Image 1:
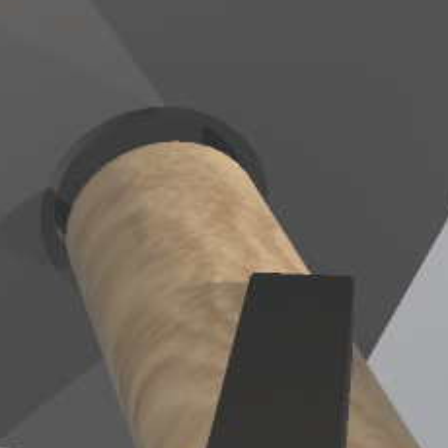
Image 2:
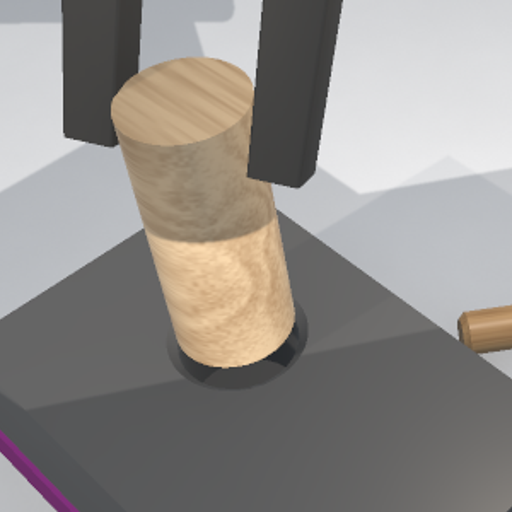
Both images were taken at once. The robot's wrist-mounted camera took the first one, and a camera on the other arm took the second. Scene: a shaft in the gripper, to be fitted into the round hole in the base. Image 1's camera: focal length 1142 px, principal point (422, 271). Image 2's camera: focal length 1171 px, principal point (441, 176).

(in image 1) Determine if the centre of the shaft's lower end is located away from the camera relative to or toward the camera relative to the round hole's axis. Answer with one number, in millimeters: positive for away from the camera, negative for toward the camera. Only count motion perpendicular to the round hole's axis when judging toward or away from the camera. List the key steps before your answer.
Image 1: tip at (166, 229), round hole at (158, 213)
Image 2: tip at (235, 320), round hole at (237, 333)
Let g be the gap along the axis, d the offset away from image 1's camera, and s the offset to the right in image 1
s ≈ -0.1 mm
In image 1 it looks 2.2 mm out along the axis: 0.5 g + 0.86 d = 2.2
In image 2 it looks 2.8 mm out along the axis: 0.64 g + 0.11 d - 0.76 s = 2.8
Solving: g = 4.2 mm, d = 0.1 mm
Final answer: 0.1

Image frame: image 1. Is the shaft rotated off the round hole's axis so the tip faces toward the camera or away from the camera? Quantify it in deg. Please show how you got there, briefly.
If it were straight, the shaft would be seen about 31° from end-on
It's seen about 34° from end-on
Its rear end leans 34 - 31 = 3° away from the camera, so its tip points toward the camera
Final answer: toward, 3°

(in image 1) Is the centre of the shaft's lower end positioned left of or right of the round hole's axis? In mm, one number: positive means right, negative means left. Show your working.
Tip at (166, 229), round hole at (158, 213)
Gap along the axis ≈ 4.2 mm
Pushed straight in, it lands at (158, 214)
Its miss has a component of 0.7 px left
Scale that way ≈ 7.99 px/mm
Offset = 0.7 / 7.99 = 0.1 mm
Final answer: -0.1
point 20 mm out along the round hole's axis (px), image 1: (200, 292)
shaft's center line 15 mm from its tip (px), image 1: (198, 295)
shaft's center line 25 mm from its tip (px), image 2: (214, 233)
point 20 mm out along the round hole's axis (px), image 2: (227, 268)
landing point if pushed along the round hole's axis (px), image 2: (237, 333)
